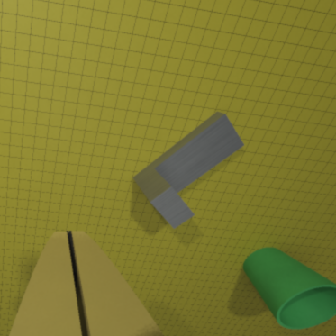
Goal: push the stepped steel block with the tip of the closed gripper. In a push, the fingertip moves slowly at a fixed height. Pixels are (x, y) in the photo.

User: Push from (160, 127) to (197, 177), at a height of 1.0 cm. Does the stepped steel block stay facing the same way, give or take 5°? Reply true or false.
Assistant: false

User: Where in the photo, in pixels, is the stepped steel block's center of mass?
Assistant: (176, 176)
